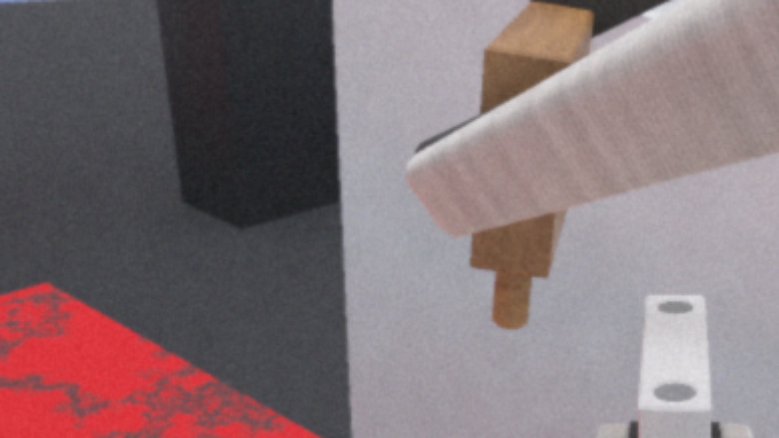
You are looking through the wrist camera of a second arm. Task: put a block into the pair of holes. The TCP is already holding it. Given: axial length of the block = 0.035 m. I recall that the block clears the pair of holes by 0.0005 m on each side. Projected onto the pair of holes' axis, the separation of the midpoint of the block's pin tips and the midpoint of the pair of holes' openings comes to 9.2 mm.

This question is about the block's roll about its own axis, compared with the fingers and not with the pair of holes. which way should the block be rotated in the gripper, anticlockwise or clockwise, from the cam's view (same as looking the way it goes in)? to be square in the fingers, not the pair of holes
clockwise
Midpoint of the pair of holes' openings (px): (675, 344)
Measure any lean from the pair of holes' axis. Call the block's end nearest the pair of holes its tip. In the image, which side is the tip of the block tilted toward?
Left
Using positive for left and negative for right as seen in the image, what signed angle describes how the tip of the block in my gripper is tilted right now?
9°
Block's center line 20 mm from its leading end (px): (536, 142)
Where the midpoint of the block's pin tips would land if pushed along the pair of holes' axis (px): (527, 342)
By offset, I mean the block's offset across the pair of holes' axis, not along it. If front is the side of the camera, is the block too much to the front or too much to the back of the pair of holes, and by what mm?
Too much to the back, 2.5 mm.
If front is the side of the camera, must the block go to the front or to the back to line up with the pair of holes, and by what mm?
To the front, 2.5 mm.
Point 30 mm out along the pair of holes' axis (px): (675, 135)
